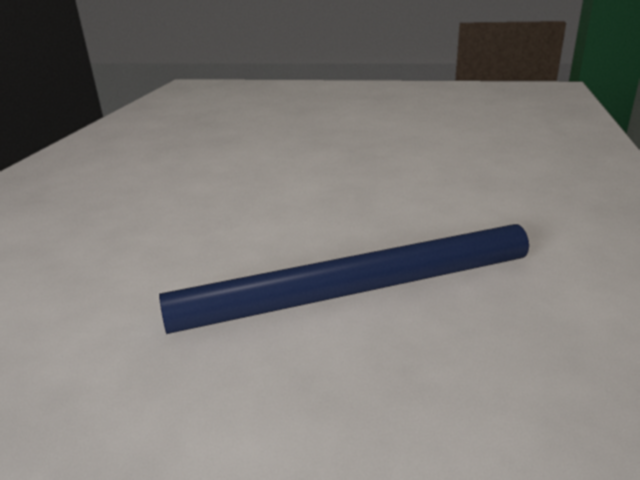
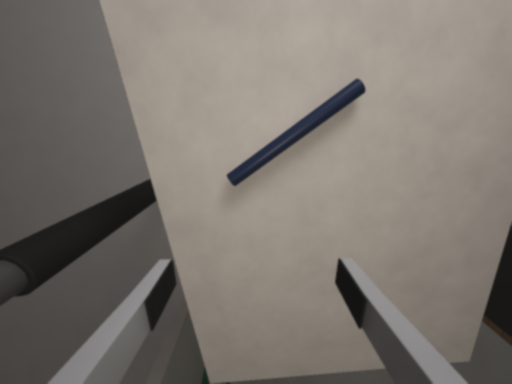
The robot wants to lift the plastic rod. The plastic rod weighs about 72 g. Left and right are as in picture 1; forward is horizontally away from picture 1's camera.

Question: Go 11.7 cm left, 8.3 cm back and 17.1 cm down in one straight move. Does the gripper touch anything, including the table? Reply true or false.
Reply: false
